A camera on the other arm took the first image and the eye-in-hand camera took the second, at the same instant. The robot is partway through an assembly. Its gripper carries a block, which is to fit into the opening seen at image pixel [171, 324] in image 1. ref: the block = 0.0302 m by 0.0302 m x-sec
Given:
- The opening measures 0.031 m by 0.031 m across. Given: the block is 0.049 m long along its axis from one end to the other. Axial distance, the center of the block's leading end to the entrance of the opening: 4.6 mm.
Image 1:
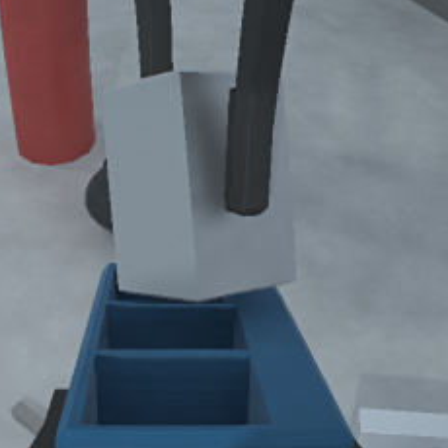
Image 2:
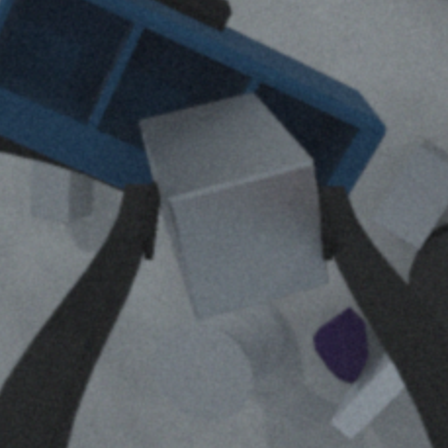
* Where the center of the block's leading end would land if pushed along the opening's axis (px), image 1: [206, 305]
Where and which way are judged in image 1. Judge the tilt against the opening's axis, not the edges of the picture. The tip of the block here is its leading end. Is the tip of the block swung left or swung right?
It's swung right.
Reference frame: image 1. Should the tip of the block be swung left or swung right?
It should be swung left.
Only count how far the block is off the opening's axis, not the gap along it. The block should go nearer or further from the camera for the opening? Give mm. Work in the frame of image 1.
Nearer, 14 mm.
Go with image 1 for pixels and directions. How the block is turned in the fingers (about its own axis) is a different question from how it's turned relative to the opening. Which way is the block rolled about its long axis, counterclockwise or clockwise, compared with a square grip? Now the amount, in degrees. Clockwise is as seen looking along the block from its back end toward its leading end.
Counterclockwise, 12 deg
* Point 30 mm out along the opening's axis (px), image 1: [172, 190]
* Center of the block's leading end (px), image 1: [207, 287]
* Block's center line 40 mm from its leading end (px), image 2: [243, 225]
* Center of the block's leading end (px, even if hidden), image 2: [206, 158]
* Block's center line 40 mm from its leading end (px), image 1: [193, 118]
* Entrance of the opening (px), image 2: [173, 103]
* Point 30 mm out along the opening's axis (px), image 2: [173, 146]
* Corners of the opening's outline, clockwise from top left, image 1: [106, 303], [235, 303], [249, 350], [96, 349]
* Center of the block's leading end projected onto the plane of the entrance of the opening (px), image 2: [206, 151]
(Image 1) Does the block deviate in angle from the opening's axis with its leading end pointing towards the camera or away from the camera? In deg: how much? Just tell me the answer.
Towards, 7 deg
